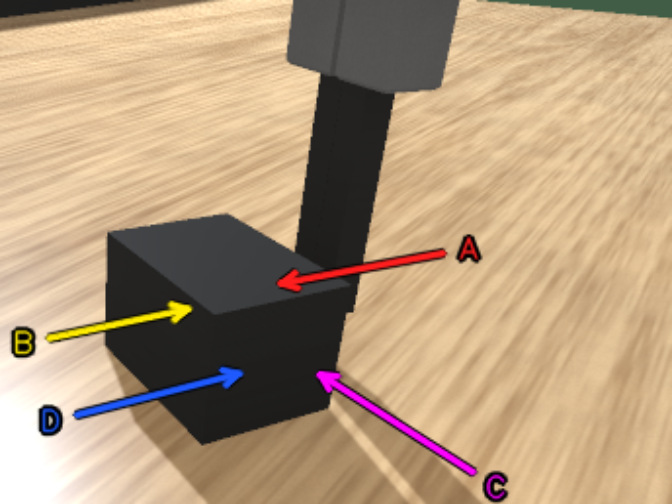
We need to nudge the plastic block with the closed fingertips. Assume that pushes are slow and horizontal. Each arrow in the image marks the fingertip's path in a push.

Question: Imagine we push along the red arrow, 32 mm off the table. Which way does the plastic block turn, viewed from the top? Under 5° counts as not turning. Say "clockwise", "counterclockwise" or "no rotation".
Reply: clockwise
